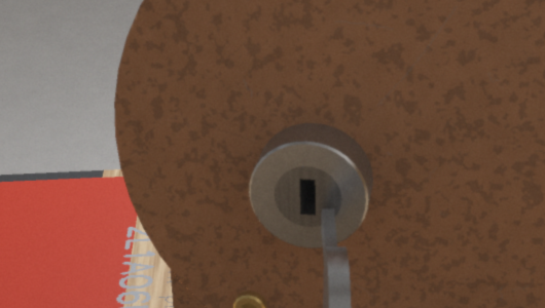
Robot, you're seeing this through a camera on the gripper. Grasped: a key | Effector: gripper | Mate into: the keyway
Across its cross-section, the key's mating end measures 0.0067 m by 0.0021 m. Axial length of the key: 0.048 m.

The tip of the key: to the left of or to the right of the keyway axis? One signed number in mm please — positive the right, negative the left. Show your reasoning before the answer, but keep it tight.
Leading end at [327, 217], keyway at [307, 197]
Gap along the axis ≈ 1.4 mm
Pushed straight in, it lands at [328, 213]
Its miss has a component of 24.5 px to the right
Scale that way ≈ 5.4 px/mm
Offset = 24.5 / 5.4 = 4.5 mm
So: 4.5
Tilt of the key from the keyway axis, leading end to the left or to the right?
Left
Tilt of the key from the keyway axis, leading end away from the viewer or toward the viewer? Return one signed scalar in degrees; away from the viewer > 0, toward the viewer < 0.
4
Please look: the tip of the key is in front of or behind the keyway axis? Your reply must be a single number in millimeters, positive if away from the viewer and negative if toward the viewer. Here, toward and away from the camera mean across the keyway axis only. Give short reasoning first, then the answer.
Leading end at [327, 217], keyway at [307, 197]
Gap along the axis ≈ 1.4 mm
Pushed straight in, it lands at [328, 213]
Its miss has a component of 9.9 px away from the viewer
Scale that way ≈ 4.69 px/mm
Offset = 9.9 / 4.69 = 2.1 mm
So: 2.1
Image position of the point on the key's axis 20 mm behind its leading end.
[331, 273]
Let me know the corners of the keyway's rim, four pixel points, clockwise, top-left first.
[299, 178], [315, 179], [315, 215], [300, 214]
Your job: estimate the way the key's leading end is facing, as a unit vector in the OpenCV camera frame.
[0.00, -0.39, 0.92]
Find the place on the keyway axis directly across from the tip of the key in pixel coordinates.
[306, 200]
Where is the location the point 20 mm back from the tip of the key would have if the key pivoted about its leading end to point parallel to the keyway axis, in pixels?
[310, 274]
